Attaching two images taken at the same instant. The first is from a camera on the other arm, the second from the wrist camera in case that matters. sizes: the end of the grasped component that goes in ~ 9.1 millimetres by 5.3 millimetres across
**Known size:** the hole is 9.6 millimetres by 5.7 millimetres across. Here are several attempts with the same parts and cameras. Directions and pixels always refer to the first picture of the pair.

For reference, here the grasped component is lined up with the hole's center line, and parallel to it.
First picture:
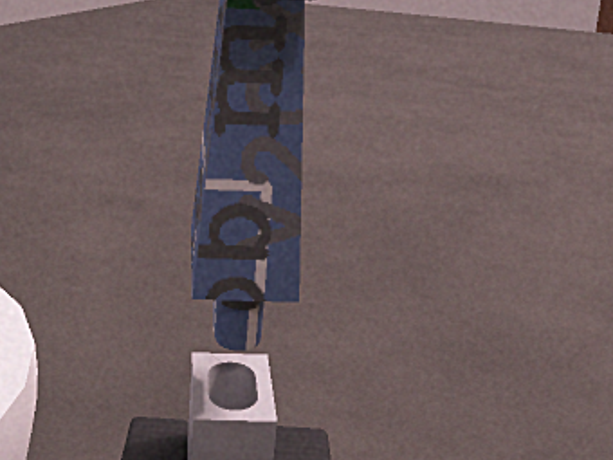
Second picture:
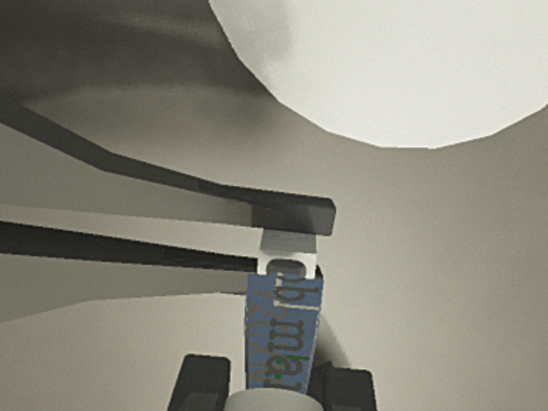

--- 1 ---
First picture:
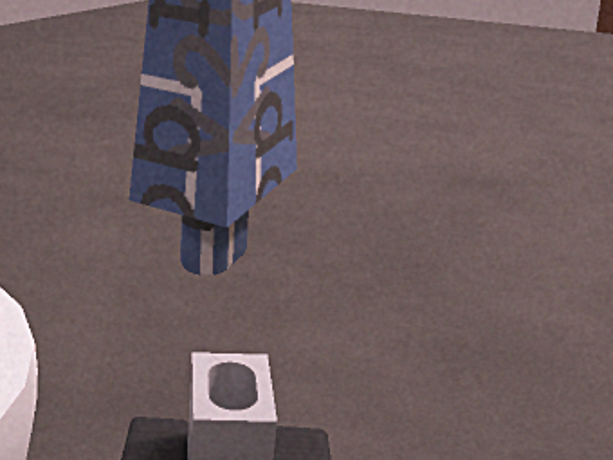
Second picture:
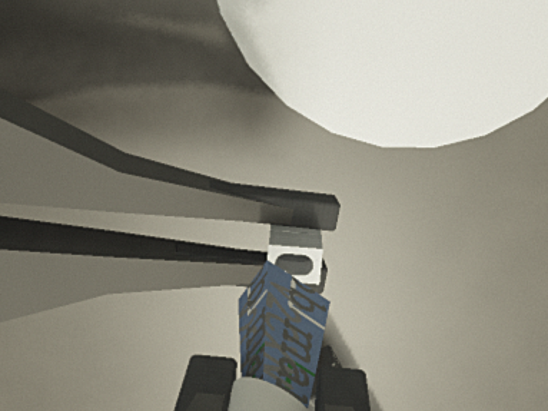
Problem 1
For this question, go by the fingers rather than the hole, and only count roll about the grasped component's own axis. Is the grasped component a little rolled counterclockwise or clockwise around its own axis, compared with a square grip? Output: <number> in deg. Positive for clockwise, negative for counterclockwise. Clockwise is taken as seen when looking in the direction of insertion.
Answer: 30

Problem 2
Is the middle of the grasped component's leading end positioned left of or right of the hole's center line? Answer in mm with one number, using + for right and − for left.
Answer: -3.0
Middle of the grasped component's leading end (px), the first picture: x=214, y=256
